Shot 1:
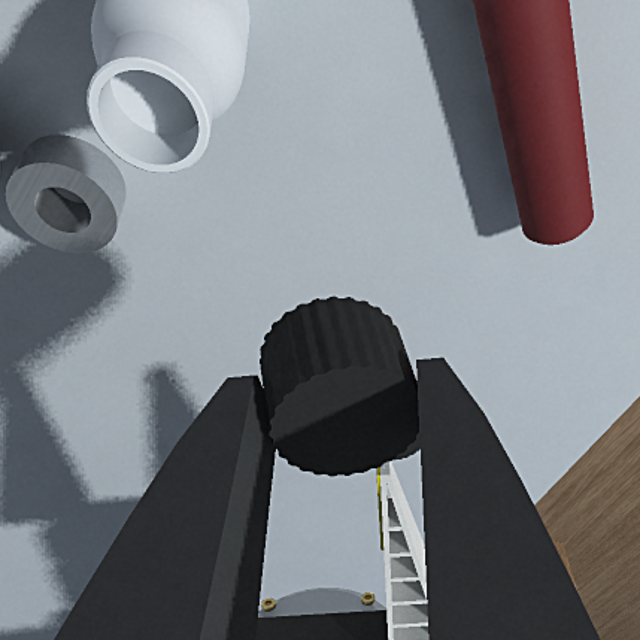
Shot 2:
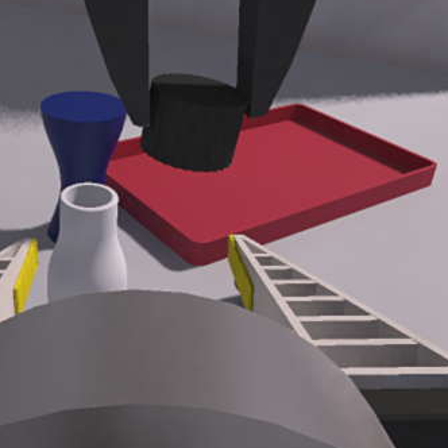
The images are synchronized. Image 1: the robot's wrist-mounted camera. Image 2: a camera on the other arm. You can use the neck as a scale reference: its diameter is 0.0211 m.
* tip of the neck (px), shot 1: [149, 120]
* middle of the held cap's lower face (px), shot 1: [332, 355]
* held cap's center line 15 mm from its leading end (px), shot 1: [345, 409]
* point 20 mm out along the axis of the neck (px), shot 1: [133, 173]
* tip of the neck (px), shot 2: [89, 195]
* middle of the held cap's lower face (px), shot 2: [185, 151]
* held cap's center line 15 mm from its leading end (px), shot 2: [196, 103]
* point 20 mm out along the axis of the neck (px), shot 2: [90, 145]
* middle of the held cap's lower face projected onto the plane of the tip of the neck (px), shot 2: [176, 246]
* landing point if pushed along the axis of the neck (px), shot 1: [326, 256]

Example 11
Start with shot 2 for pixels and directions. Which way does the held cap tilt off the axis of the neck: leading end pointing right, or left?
left

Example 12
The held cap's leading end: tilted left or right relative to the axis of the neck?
left

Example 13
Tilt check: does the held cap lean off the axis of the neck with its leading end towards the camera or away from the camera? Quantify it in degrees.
towards, 1.2°

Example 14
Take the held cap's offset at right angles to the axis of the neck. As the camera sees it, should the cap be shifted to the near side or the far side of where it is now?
the far side

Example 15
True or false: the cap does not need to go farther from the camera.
False
